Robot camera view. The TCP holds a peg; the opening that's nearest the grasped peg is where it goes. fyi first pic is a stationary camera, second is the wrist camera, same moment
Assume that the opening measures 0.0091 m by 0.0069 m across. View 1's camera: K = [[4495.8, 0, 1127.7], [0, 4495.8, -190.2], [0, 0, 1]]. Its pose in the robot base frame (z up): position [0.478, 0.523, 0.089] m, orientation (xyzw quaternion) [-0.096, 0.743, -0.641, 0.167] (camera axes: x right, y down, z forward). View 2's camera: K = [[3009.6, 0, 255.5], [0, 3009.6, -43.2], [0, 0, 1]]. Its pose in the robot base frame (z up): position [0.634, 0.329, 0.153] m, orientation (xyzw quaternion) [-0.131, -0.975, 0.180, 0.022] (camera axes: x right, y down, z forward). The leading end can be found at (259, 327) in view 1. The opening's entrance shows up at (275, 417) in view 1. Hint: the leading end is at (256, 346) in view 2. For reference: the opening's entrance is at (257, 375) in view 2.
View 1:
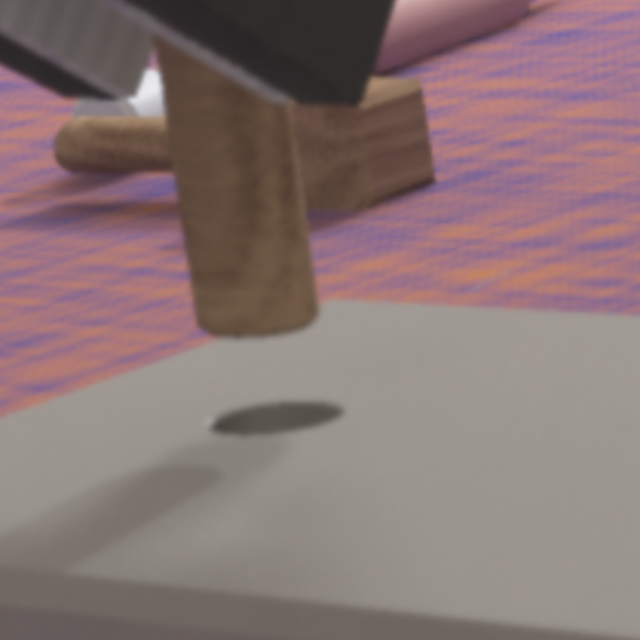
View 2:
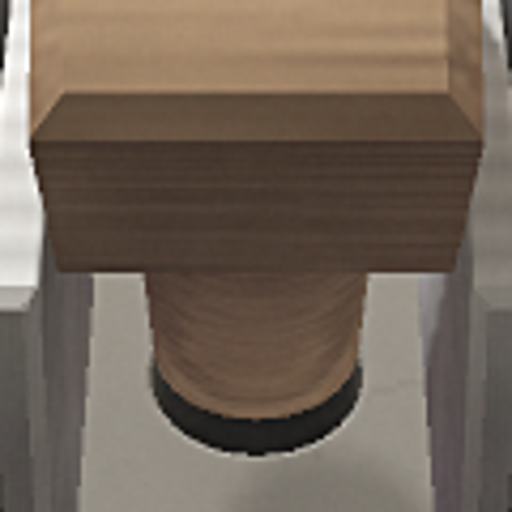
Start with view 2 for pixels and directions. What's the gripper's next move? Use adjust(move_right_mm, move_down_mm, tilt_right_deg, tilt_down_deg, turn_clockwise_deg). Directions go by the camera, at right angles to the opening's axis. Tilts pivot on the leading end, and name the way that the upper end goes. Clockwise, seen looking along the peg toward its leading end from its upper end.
adjust(0.0, -0.1, 0, 0, 0)
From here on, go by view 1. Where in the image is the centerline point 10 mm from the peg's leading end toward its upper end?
(235, 163)
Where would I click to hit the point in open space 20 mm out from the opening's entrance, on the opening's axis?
(224, 90)
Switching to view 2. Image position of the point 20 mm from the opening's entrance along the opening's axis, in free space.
(254, 251)
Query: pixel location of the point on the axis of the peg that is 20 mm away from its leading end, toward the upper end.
(256, 210)
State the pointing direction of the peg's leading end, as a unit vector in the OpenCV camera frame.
[0.00, 0.36, 0.93]
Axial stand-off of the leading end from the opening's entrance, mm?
5.6 mm
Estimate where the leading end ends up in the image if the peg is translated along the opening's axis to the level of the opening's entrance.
(256, 377)
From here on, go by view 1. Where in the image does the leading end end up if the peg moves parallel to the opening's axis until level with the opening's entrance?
(273, 418)
